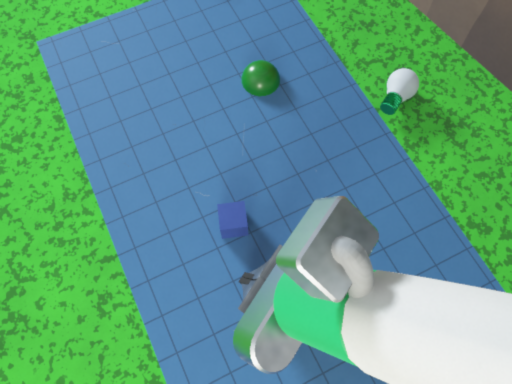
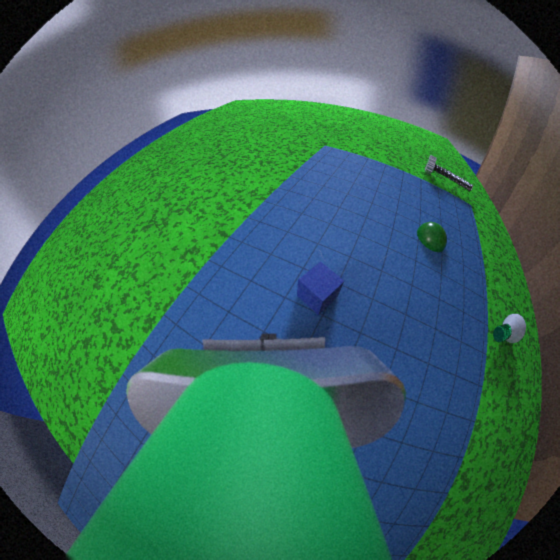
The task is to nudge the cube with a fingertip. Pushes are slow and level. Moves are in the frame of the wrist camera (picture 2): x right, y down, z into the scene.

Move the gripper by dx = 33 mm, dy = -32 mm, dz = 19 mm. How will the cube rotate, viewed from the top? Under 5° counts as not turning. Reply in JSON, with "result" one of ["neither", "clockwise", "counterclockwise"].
{"result": "neither"}
